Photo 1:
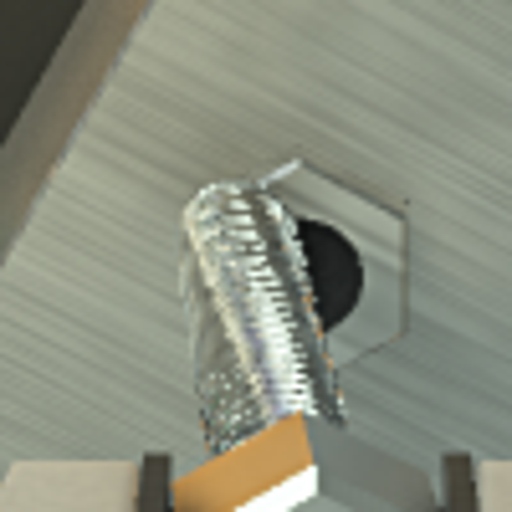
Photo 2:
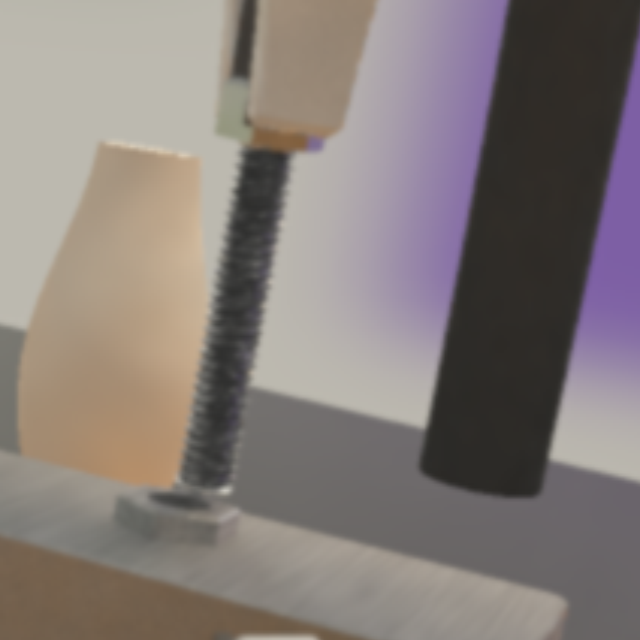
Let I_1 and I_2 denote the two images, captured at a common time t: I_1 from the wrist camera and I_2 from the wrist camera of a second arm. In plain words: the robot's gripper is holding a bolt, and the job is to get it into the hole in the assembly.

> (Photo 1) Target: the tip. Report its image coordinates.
[234, 233]
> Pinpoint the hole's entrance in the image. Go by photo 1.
[300, 278]
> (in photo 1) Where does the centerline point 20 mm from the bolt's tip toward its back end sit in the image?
[257, 343]
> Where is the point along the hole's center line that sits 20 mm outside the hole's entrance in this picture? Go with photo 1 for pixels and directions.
[308, 392]
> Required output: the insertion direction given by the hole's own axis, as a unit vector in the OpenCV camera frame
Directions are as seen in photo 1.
[-0.03, -0.28, 0.96]
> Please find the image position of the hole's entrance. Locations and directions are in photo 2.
[179, 501]
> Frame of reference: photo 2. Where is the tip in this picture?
[203, 486]
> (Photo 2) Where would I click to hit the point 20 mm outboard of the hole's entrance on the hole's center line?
[205, 354]
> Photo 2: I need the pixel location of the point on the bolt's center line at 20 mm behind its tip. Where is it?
[230, 344]
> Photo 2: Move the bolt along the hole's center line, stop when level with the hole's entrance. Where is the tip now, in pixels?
[201, 496]
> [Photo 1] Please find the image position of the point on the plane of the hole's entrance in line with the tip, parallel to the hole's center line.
[234, 226]
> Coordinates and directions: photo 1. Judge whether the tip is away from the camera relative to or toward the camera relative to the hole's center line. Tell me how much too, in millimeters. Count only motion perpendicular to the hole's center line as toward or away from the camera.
toward, 3.9 mm
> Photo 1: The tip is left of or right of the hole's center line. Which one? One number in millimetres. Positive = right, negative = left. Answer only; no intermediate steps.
-4.3
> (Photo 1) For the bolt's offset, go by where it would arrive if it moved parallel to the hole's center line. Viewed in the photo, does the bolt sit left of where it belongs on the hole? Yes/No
Yes
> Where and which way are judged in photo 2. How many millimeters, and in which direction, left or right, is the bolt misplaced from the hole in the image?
2.8 mm, right
